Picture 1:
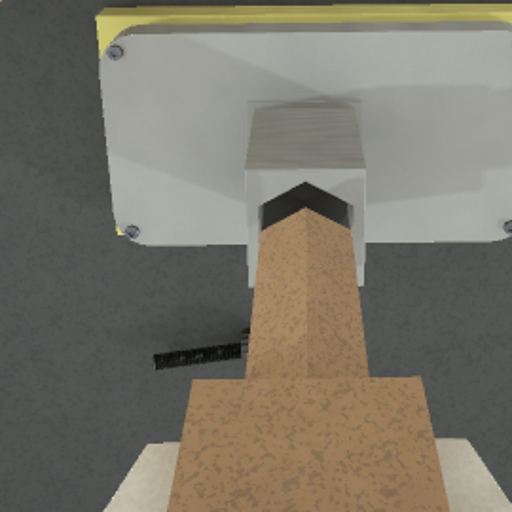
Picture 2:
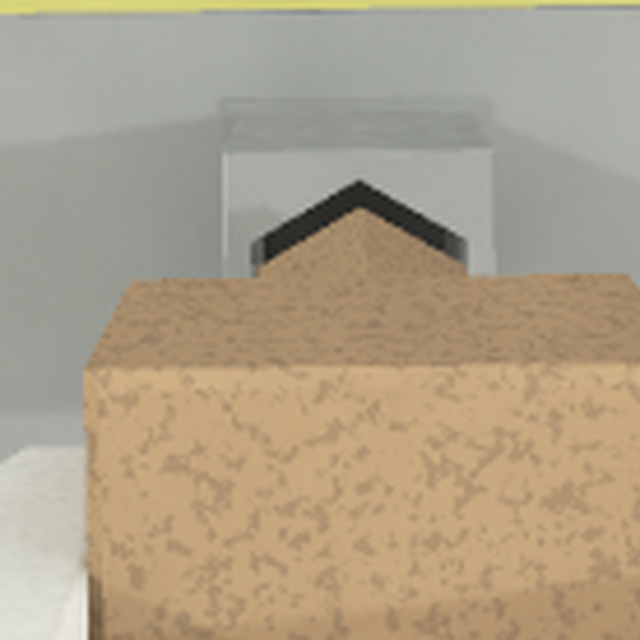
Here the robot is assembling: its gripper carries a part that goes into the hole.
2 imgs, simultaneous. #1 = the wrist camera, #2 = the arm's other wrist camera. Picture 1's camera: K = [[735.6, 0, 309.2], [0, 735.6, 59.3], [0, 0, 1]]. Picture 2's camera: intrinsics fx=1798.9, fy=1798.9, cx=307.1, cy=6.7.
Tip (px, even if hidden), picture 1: (306, 251)
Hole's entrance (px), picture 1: (305, 230)
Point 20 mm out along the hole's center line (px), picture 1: (306, 275)
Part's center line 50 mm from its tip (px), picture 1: (307, 405)
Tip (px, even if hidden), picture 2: (361, 323)
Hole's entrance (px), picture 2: (360, 303)
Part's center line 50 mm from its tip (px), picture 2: (375, 464)
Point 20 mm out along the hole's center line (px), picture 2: (363, 344)
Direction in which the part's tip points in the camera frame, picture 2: [0.01, -0.05, 1.00]
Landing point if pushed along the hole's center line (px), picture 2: (360, 303)
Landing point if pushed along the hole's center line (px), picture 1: (305, 230)
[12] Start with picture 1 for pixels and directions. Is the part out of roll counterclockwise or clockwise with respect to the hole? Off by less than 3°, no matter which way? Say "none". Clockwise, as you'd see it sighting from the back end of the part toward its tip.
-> none
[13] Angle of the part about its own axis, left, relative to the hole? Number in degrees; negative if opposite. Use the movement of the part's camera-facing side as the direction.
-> 0
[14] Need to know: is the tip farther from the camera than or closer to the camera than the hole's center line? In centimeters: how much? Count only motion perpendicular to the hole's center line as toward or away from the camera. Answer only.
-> 0.0 cm
